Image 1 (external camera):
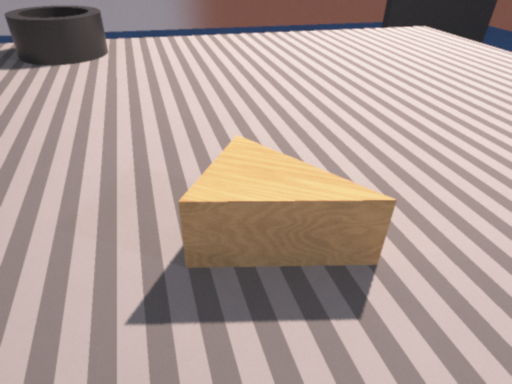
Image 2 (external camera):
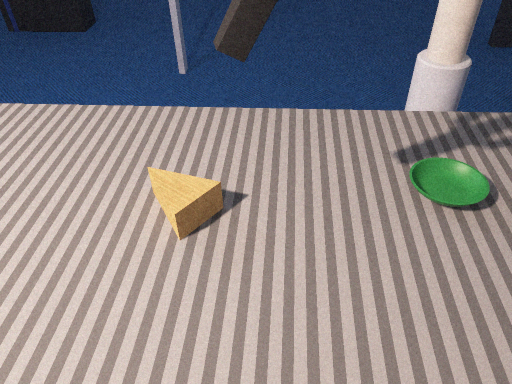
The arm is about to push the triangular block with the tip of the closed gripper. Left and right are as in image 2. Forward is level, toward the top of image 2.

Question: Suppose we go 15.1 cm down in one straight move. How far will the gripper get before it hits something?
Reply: All the way
